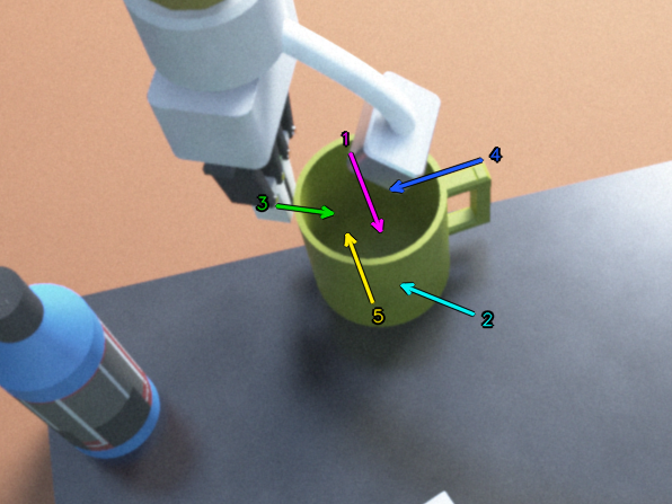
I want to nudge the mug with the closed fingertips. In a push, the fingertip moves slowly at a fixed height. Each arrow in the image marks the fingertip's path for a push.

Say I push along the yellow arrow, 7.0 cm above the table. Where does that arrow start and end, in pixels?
From [372, 302] to [347, 235]

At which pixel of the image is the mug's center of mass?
[386, 235]

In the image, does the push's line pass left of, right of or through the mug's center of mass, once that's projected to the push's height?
Left of it

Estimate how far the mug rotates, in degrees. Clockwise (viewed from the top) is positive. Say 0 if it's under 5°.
25
